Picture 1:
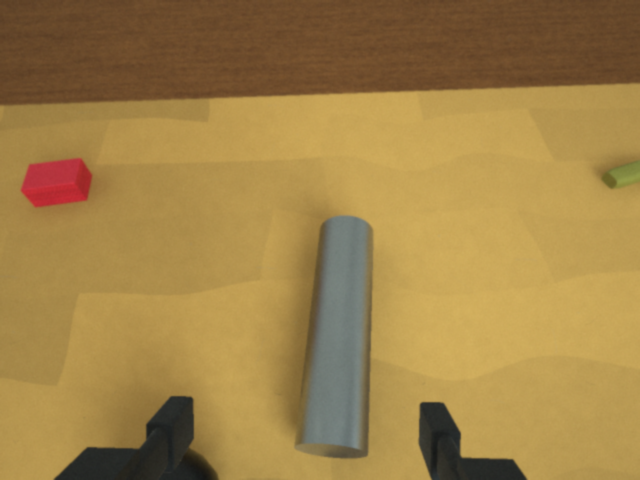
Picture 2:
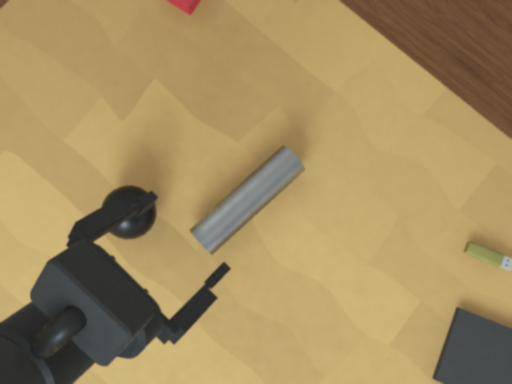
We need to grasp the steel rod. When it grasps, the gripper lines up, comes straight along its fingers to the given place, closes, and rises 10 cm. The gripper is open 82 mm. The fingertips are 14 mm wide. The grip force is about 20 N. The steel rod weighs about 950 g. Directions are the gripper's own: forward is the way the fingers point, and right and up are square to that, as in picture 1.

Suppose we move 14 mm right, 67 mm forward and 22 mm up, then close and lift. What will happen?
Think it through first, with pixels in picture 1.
Open fingertips: (262, 315) and (422, 317)
Their height above the table: 36 mm
Way in: clear.
The fingers overlap it by 4 mm from their tips.
They meet a corner or a slope.
That's too steep for friction to hold.
Answer: It slips out of the fingers as they lift.
